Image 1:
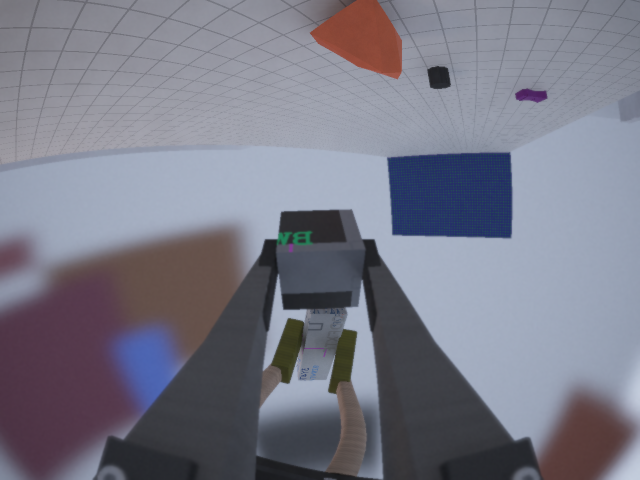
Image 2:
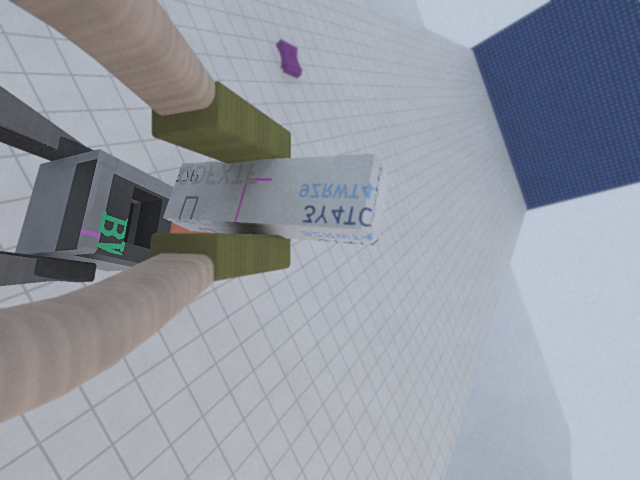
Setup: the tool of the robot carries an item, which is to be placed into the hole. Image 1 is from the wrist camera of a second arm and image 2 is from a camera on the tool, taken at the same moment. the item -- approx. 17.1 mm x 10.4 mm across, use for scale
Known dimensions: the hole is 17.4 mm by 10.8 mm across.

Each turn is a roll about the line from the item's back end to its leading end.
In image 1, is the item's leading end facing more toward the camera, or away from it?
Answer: toward
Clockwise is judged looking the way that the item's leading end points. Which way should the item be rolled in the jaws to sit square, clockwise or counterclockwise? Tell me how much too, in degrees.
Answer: counterclockwise, 18.6 degrees
